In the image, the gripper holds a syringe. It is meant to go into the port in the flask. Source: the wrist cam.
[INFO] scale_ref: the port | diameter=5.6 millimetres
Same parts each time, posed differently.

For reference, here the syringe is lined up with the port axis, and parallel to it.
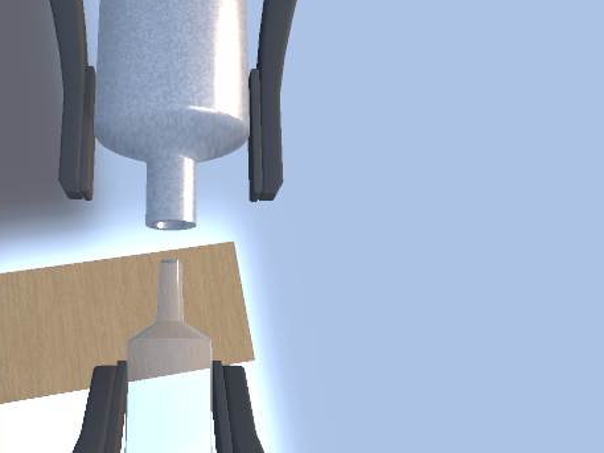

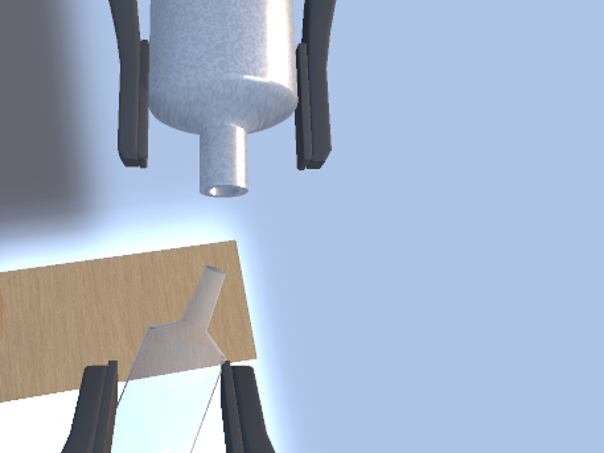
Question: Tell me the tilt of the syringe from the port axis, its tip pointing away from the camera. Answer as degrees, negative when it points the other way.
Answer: 3

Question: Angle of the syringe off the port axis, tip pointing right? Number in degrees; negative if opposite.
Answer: 21
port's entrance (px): (223, 191)
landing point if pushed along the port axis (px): (215, 187)

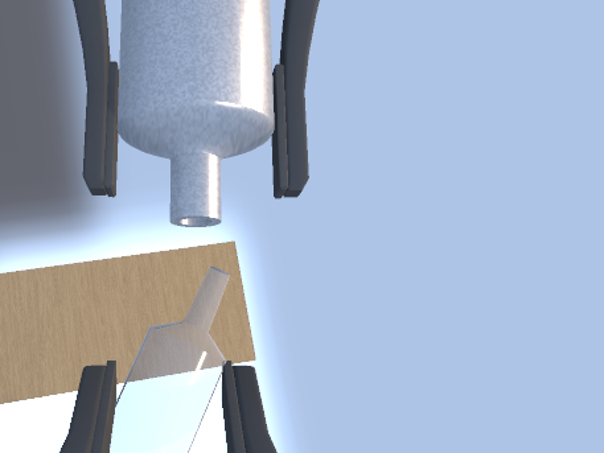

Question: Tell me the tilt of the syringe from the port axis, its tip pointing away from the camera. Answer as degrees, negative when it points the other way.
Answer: -2

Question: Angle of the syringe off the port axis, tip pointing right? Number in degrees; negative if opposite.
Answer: 24
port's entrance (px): (195, 221)
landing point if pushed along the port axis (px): (219, 222)

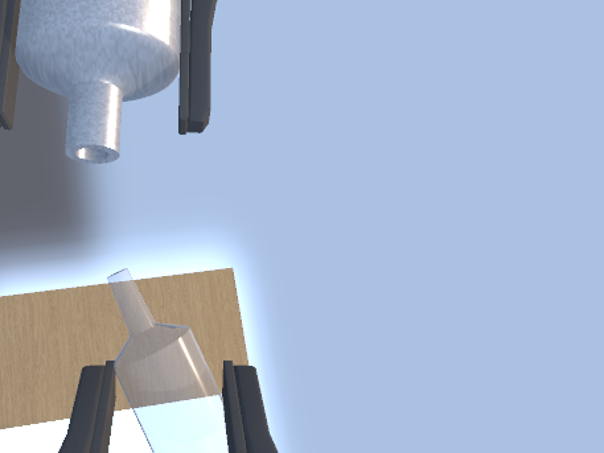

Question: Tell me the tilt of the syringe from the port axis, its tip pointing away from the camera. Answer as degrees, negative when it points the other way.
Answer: -14

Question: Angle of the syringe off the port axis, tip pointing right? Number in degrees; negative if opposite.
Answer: -28
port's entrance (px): (92, 154)
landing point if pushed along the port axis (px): (122, 166)

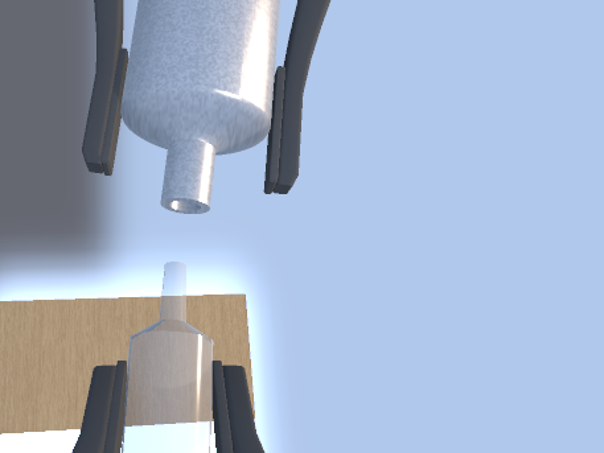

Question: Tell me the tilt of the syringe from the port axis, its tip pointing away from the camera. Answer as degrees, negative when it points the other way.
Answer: 5

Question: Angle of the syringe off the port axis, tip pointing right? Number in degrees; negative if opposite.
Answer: -4
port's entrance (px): (185, 206)
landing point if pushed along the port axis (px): (181, 209)

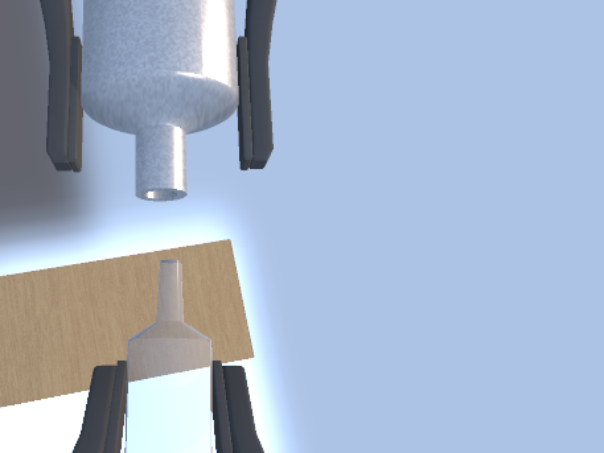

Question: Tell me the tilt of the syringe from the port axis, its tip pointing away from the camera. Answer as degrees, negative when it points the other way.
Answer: 0

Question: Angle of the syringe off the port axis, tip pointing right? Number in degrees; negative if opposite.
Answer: 1
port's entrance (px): (161, 194)
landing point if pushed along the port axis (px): (169, 198)

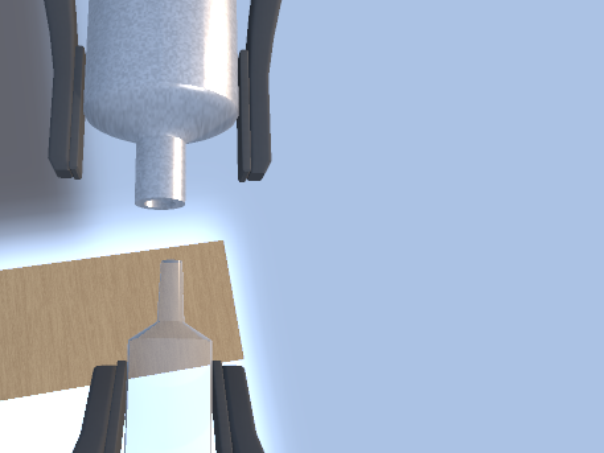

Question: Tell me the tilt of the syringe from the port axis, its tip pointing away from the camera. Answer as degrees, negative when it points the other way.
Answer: 0

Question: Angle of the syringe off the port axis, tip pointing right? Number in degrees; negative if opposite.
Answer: 1
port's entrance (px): (160, 203)
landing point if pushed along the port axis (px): (172, 204)

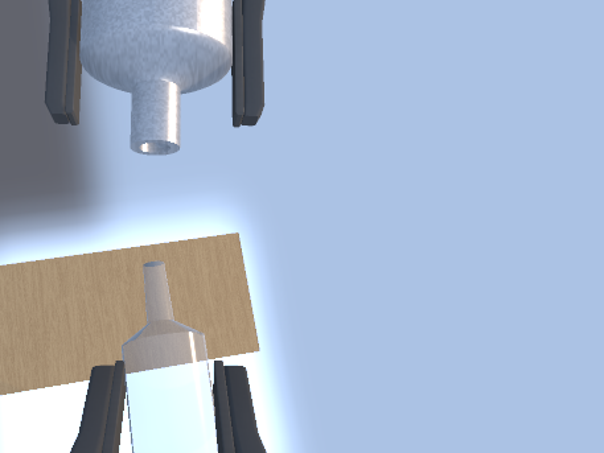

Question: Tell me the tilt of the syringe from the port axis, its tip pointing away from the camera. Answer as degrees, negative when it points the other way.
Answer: 6

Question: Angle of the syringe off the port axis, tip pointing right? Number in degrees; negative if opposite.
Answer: -8
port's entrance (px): (155, 147)
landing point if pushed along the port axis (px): (155, 152)
